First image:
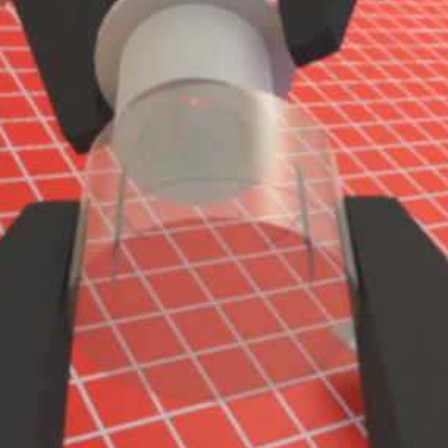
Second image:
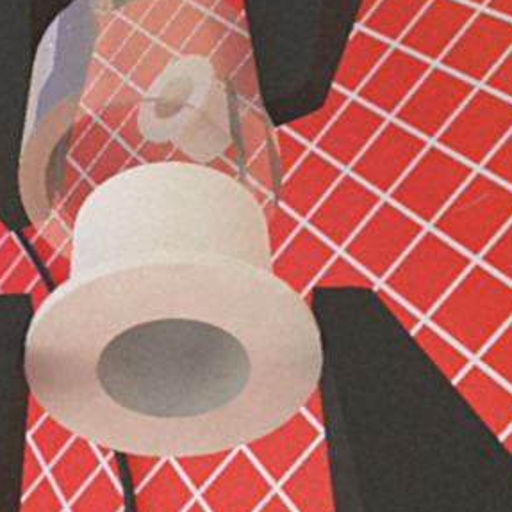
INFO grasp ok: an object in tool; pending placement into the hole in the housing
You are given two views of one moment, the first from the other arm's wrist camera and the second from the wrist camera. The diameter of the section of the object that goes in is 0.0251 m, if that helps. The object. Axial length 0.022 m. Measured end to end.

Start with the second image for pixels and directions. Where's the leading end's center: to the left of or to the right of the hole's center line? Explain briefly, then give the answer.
Leading end at (171, 240), hole at (151, 188)
Gap along the axis ≈ 10.7 mm
Pushed straight in, it lands at (169, 188)
Its miss has a component of 18.6 px right
Scale that way ≈ 7.29 px/mm
Offset = 18.6 / 7.29 = 2.6 mm
Final answer: right
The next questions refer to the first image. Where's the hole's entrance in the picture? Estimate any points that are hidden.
(211, 188)
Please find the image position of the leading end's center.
(195, 146)
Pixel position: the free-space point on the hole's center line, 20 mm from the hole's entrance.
(210, 103)
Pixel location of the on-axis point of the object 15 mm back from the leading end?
(195, 87)
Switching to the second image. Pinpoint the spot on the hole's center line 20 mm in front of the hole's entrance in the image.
(151, 291)
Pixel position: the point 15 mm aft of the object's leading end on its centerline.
(172, 324)
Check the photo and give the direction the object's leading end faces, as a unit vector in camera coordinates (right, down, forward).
[-0.03, -0.75, 0.66]
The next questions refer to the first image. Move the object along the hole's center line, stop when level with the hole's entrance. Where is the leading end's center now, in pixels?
(195, 194)
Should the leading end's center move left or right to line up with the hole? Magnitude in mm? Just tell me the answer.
right, 2.3 mm
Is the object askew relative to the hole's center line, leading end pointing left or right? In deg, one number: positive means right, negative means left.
0
